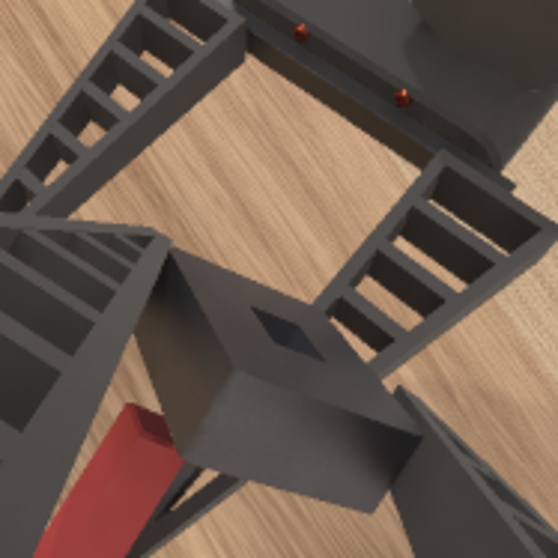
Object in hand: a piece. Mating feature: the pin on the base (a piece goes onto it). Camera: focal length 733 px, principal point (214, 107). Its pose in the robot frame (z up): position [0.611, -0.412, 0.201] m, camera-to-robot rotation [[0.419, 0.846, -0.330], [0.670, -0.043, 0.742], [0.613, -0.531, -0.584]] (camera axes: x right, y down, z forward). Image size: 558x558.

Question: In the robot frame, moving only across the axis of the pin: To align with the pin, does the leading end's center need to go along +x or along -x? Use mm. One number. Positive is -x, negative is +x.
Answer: 8
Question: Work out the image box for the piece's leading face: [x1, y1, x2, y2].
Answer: [123, 312, 377, 518]
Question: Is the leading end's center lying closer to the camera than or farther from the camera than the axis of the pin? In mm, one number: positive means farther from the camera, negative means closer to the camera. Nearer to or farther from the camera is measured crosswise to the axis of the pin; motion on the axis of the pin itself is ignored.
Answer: 4
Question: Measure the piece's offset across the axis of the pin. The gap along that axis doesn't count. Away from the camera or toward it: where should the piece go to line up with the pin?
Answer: Toward it
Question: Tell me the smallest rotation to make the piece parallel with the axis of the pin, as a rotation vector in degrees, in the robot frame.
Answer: [-6, -2, -2]
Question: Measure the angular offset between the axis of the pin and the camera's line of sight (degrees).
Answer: 69
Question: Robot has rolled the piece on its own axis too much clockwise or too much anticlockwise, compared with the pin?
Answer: anticlockwise
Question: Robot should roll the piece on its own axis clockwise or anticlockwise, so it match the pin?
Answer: clockwise
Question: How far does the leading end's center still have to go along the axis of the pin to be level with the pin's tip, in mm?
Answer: 9 mm
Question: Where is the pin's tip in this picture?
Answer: (158, 425)
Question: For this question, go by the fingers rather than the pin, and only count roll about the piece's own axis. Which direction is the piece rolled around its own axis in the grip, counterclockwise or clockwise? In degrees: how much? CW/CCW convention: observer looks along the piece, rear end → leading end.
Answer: 26° counterclockwise
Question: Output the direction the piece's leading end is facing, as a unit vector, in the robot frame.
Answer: [0.48, -0.31, -0.82]
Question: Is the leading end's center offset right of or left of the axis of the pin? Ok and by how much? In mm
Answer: 10 mm right
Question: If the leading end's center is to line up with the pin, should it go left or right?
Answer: Left
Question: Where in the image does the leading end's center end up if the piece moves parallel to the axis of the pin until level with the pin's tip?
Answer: (211, 454)
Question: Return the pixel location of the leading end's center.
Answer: (241, 407)
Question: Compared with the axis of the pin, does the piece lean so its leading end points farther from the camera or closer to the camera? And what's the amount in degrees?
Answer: 7° farther
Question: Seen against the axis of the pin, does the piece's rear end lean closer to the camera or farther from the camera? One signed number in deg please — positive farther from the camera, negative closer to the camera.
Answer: -7
